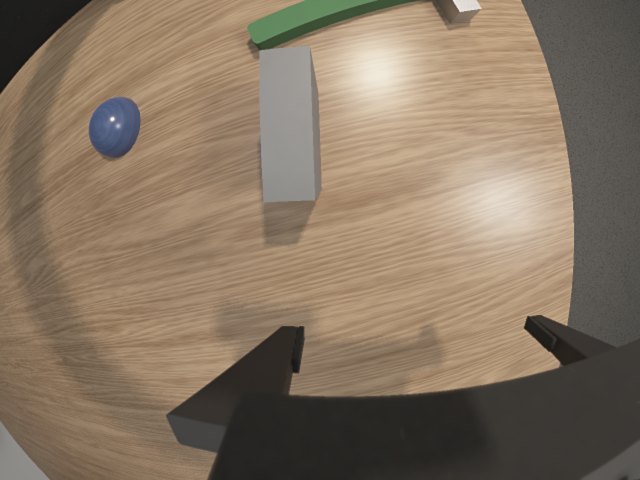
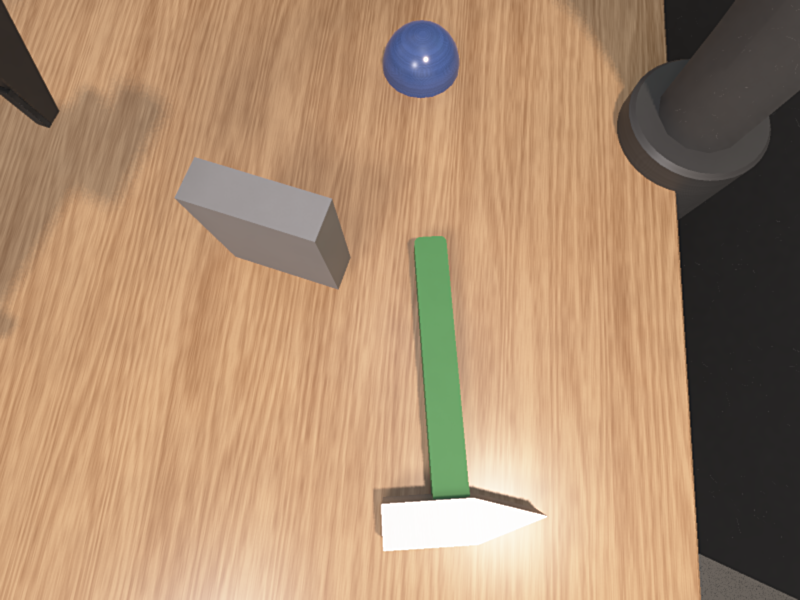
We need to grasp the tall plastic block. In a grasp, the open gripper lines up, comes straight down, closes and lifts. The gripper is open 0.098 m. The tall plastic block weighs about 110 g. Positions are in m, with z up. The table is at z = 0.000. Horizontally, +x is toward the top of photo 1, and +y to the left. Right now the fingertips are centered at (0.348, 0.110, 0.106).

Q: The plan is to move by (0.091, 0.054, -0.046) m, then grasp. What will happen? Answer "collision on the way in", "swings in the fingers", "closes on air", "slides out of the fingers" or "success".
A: success

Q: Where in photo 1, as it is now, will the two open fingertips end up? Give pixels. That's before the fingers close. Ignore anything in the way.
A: (208, 116) and (400, 111)

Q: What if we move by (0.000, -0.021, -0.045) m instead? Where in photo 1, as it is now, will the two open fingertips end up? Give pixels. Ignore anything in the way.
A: (352, 288) and (511, 284)

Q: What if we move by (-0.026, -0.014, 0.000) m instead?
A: (339, 383) and (530, 363)
